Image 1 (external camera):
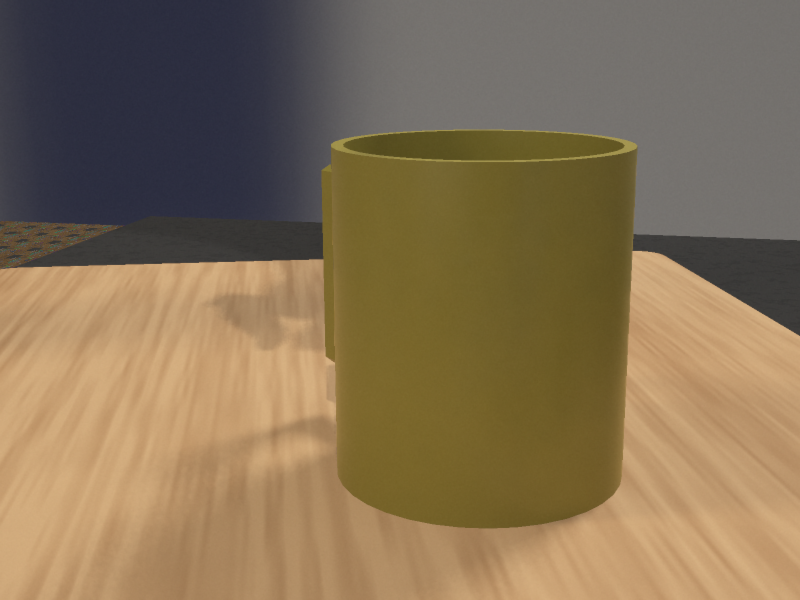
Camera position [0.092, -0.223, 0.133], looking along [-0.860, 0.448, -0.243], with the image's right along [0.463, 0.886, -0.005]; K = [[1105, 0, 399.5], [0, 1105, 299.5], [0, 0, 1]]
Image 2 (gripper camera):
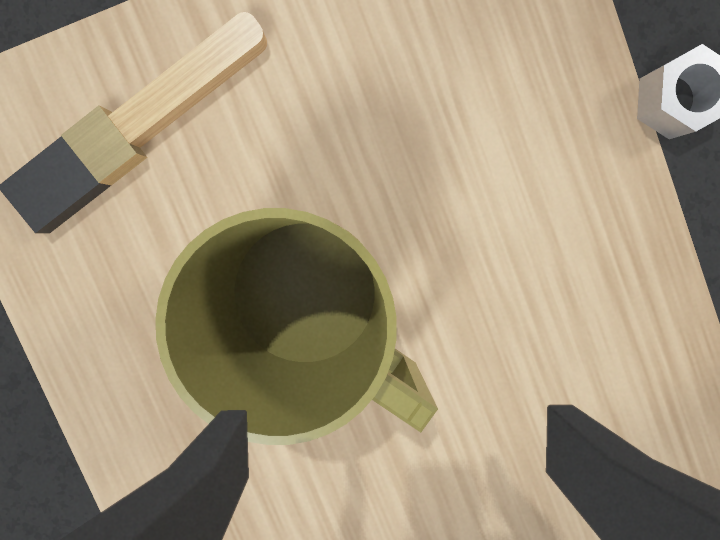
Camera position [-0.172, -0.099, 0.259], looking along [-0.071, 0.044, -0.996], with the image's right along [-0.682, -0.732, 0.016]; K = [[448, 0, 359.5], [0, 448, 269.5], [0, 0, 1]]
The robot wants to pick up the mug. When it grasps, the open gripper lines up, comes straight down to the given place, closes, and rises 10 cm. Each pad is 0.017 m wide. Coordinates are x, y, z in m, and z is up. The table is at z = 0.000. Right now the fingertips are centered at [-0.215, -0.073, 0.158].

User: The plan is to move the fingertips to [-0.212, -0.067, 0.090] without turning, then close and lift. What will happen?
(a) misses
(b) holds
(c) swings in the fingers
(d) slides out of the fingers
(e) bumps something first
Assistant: b
